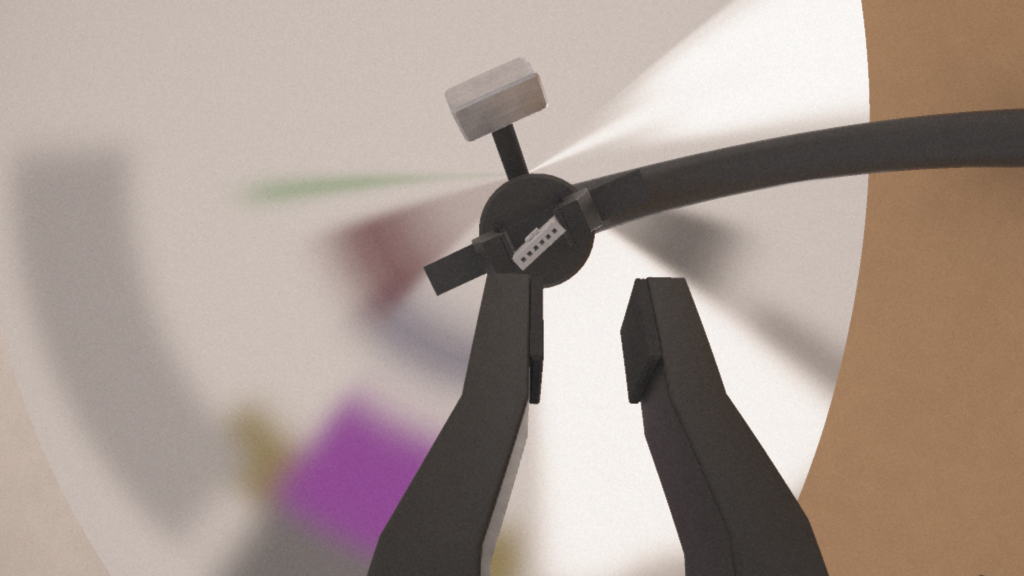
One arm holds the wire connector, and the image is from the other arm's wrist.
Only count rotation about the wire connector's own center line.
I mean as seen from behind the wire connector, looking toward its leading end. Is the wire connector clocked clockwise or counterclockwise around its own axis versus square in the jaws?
clockwise

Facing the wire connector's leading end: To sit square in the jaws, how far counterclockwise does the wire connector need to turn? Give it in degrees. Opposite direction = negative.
-19

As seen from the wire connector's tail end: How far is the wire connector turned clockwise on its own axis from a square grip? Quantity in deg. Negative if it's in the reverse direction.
+19

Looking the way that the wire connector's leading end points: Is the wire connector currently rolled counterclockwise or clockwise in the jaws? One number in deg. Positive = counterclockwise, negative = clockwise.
-19
